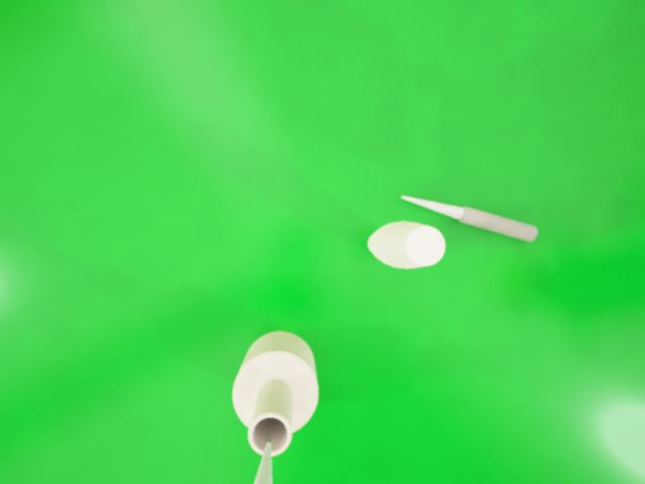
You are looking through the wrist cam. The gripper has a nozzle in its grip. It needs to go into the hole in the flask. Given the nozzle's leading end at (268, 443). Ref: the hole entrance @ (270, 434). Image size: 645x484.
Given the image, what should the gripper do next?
It's lined up and straight, so guide it straight in.
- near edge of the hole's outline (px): (272, 417)
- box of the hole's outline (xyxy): [252, 417, 287, 452]
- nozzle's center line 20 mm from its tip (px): (264, 476)
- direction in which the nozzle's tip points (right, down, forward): [-0.07, 0.02, 1.00]
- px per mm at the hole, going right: 2.7
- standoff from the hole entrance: 6.8 mm
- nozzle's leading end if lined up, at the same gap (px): (268, 443)
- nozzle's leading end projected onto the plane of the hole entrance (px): (270, 434)
